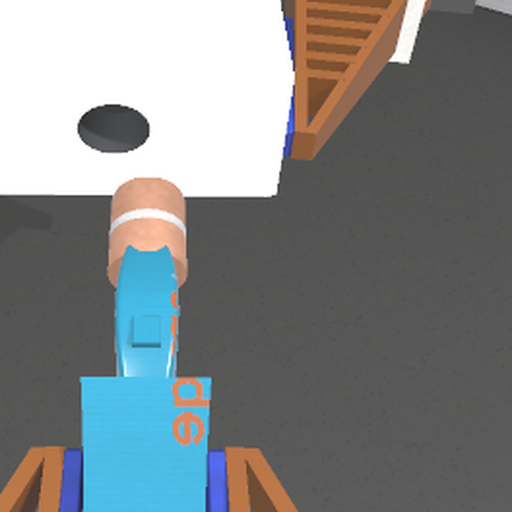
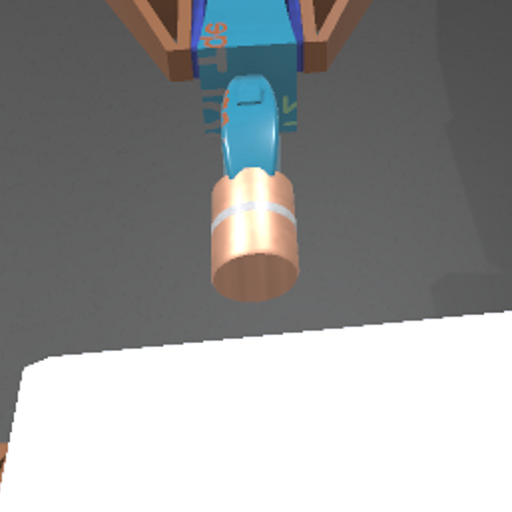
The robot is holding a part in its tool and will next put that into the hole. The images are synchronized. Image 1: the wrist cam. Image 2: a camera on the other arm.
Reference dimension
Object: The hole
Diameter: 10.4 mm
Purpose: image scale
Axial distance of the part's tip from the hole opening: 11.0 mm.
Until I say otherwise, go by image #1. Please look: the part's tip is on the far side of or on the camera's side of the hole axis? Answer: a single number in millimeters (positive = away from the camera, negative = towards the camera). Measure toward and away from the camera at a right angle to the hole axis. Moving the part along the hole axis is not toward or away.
0.7

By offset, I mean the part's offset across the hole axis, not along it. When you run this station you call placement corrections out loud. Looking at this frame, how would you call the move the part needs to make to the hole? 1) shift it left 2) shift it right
1

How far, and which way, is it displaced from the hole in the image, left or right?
5.1 mm right
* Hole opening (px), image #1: (113, 129)
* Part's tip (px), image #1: (148, 198)
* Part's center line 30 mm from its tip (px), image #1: (145, 449)
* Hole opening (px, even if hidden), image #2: (310, 373)
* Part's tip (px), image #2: (255, 278)
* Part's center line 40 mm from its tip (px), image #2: (247, 27)
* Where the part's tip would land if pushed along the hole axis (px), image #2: (259, 383)
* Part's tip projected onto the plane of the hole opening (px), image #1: (149, 133)
